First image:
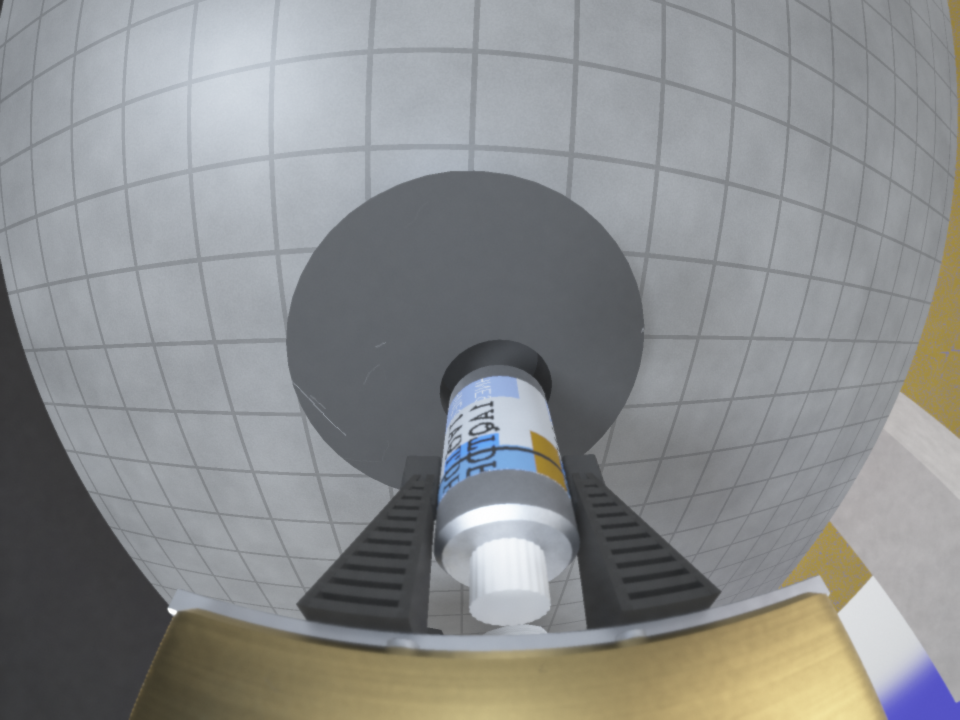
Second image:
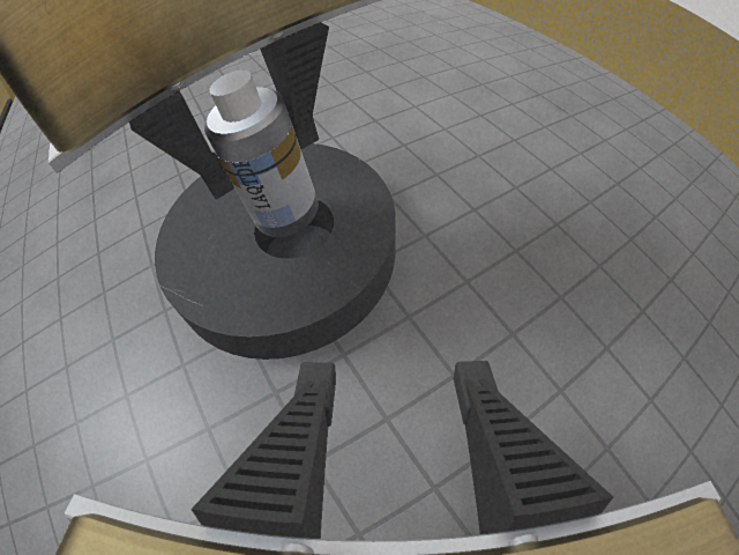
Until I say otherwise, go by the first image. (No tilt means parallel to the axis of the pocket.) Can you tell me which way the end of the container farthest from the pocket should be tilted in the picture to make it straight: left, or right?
Right
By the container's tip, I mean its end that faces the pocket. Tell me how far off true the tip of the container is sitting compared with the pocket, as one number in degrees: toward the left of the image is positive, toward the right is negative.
-6°
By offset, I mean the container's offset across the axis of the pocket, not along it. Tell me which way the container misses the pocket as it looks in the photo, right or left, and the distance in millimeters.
Left, 0.8 millimeters
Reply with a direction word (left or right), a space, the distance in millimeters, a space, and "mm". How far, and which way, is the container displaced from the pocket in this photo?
left 0.8 mm
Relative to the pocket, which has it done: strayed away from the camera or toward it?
toward
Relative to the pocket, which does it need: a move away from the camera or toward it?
away
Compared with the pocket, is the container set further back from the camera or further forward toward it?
Further forward
